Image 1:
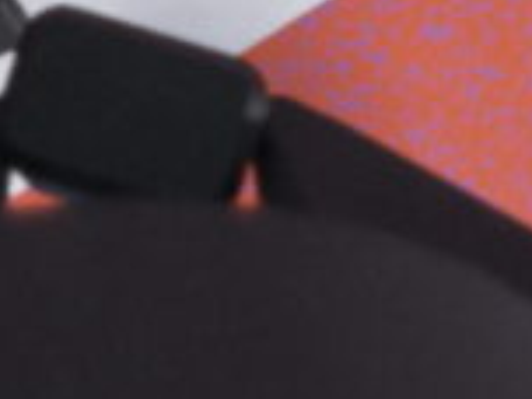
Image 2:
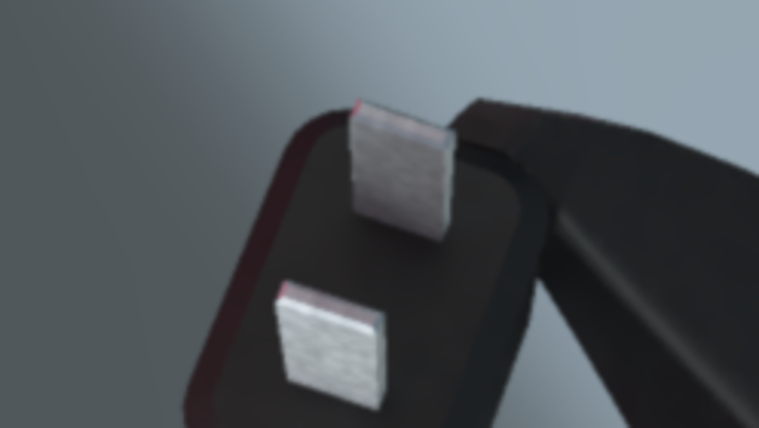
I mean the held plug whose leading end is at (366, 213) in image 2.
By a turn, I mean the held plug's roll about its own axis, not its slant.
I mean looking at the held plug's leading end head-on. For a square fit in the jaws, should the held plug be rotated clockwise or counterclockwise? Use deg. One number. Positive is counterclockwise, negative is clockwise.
-18
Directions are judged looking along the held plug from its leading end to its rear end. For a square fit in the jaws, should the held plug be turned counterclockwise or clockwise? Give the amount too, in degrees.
18° clockwise
